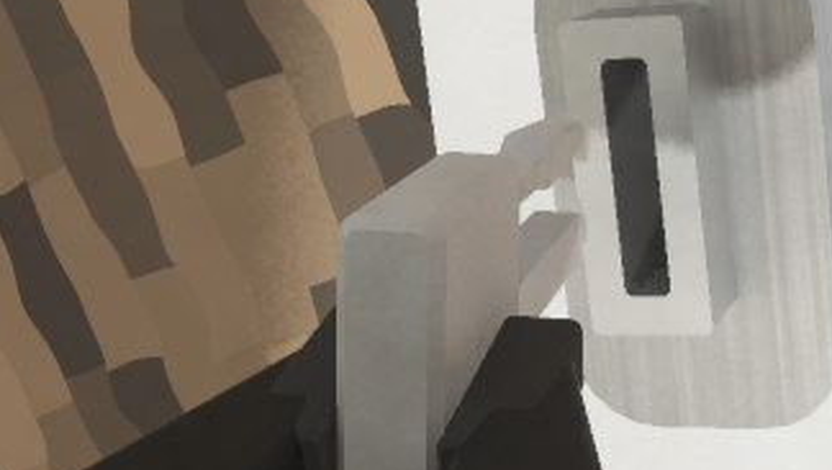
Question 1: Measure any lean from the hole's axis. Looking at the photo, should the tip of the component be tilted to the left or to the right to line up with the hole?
To the right.

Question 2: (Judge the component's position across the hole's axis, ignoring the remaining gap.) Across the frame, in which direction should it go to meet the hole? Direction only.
right

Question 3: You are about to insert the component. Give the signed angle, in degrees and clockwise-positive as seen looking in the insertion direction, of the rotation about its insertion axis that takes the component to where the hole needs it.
-8°

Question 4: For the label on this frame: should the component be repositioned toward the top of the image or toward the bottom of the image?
Top

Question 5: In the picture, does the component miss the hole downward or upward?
It misses downward in the picture.

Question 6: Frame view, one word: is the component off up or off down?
down
